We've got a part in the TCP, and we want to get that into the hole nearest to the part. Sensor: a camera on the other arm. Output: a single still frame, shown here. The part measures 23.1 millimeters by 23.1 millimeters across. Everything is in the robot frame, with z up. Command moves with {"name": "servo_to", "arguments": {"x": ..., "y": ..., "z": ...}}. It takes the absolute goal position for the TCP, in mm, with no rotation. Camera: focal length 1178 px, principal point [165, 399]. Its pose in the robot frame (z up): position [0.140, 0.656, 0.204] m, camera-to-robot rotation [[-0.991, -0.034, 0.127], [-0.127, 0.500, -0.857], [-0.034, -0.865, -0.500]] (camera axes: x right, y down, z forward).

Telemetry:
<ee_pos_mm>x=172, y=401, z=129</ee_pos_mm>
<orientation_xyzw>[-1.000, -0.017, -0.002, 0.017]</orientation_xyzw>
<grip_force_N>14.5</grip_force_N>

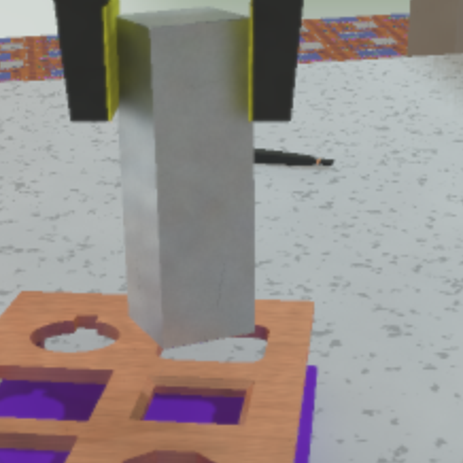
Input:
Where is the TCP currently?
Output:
x=172, y=401, z=129
